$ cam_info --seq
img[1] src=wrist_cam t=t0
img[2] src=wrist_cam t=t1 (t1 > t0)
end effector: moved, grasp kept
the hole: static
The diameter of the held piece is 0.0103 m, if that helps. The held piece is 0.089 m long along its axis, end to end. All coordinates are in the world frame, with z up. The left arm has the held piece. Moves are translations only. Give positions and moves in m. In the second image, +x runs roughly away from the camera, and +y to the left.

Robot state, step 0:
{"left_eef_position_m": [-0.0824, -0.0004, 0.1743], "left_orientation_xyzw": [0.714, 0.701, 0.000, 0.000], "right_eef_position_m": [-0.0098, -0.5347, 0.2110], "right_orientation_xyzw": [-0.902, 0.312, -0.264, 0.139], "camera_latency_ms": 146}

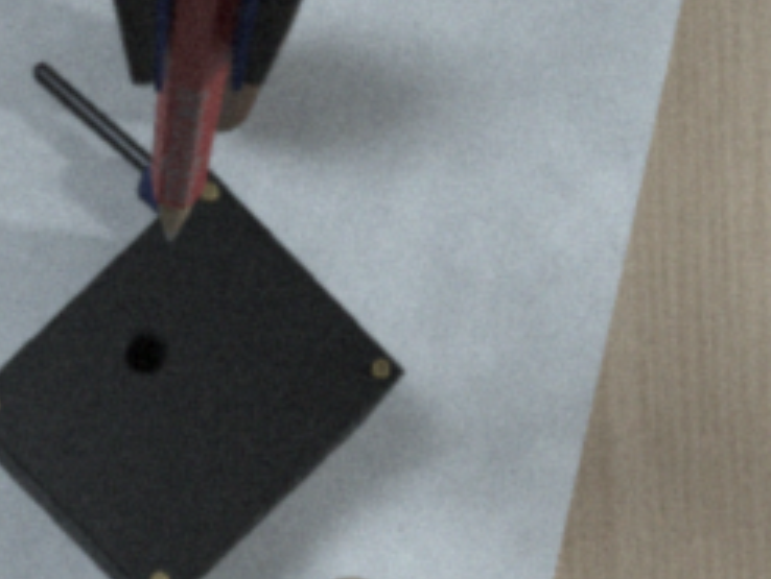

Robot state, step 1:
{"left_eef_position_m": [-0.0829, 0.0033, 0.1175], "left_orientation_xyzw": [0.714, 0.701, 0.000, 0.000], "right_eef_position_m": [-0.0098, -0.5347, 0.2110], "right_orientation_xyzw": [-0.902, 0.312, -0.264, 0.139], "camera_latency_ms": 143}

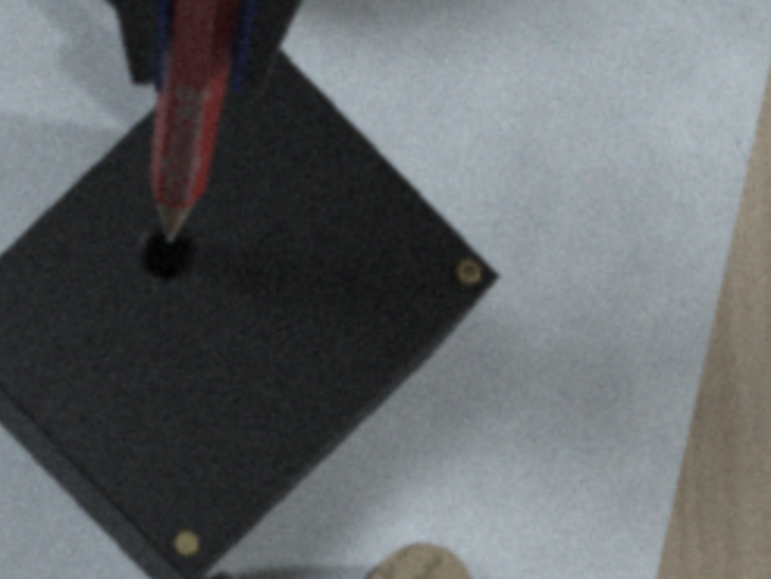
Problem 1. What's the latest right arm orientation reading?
[-0.902, 0.312, -0.264, 0.139]
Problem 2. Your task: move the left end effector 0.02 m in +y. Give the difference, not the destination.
[0.0000, 0.0200, 0.0000]
